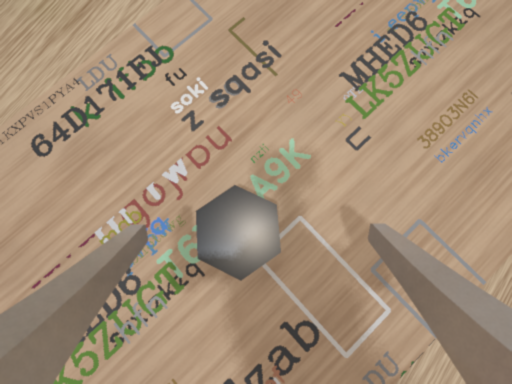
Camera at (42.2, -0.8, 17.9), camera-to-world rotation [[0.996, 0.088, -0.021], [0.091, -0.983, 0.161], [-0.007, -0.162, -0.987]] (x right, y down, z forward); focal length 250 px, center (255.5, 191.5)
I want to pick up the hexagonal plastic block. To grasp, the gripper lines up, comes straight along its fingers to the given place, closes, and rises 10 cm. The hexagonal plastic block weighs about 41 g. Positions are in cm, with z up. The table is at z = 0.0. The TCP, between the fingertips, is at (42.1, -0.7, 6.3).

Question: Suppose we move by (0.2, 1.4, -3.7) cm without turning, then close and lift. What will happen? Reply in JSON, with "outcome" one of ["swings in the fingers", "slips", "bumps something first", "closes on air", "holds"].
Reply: {"outcome": "closes on air"}

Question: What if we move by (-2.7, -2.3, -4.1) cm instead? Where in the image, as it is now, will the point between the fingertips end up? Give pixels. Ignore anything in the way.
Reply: (209, 265)

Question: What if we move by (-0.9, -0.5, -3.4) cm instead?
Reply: (241, 239)
